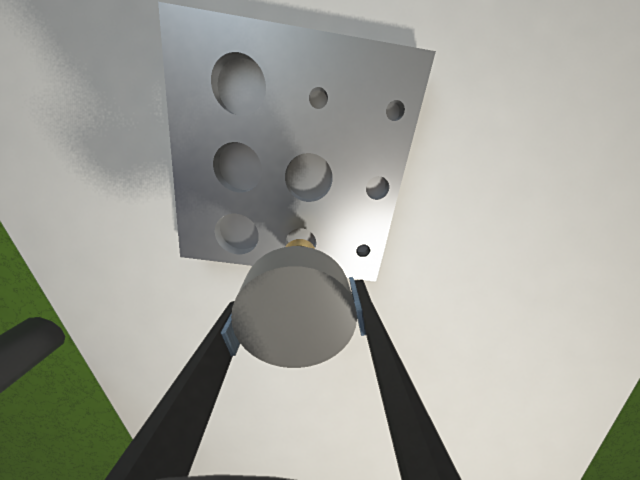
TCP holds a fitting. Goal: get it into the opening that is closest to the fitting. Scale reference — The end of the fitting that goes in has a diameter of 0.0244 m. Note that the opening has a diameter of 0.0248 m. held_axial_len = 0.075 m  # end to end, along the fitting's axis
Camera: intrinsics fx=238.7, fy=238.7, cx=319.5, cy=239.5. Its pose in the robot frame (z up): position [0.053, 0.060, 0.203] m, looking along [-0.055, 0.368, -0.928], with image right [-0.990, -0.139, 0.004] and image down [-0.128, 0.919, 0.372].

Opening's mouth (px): [301, 242]
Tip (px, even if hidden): [299, 253]
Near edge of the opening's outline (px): [303, 228]
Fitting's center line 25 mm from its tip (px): [298, 269]
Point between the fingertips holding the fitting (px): [299, 296]
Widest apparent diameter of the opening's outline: 31 px
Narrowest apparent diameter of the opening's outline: 28 px
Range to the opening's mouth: 19.3 cm
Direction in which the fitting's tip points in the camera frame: [-0.05, -0.36, 0.93]
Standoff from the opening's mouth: 15.6 mm
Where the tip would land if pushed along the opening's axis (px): [301, 245]
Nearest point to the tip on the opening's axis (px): [299, 250]
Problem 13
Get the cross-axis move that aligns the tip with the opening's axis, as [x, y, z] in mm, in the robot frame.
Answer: [0.5, -2.0, 0.0]
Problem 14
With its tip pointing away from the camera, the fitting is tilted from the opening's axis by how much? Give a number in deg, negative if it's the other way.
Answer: 1
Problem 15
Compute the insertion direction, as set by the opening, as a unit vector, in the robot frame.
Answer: [0.00, 0.00, -1.00]
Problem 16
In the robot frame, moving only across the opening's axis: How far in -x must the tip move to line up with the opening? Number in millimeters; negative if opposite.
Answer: -0.5
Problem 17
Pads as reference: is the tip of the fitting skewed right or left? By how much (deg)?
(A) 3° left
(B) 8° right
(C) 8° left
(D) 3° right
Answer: A
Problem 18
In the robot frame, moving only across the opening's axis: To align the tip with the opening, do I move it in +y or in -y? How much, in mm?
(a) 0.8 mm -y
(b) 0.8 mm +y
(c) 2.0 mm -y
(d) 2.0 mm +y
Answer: c
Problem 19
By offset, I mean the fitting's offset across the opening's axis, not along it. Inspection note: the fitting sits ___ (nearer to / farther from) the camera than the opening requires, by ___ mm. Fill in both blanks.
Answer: Farther from, 1.9 mm
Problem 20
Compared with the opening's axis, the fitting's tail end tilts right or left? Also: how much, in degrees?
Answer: 2° right
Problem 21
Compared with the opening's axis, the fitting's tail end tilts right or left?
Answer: Right
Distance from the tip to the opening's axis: 2.0 mm
